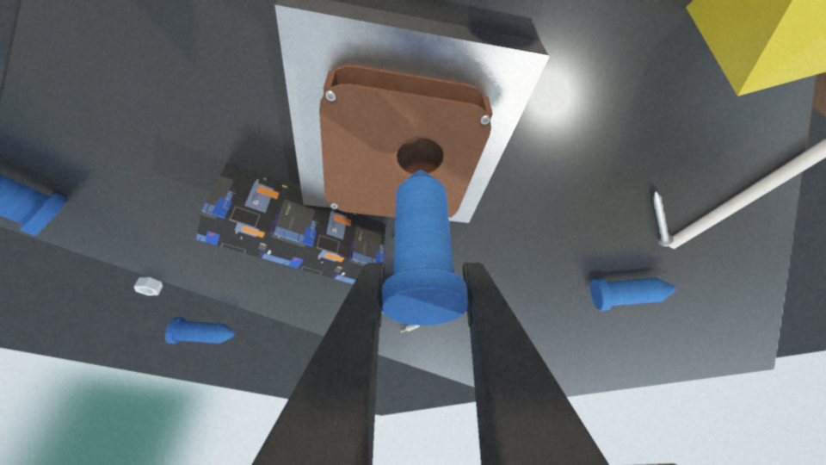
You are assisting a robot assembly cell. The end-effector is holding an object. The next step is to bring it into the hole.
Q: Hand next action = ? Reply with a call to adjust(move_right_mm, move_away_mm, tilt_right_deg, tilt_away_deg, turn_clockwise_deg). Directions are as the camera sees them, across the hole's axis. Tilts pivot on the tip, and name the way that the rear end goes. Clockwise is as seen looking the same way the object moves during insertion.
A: adjust(0.0, 0.2, 0, 0, 0)
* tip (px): x=420, y=174
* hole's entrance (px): x=420, y=158
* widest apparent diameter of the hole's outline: 47 px
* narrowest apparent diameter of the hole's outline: 37 px
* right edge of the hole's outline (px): x=443, y=158
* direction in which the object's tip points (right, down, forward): [-0.01, -0.79, 0.61]
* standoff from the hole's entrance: 12.0 mm
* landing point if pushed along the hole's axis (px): x=420, y=158
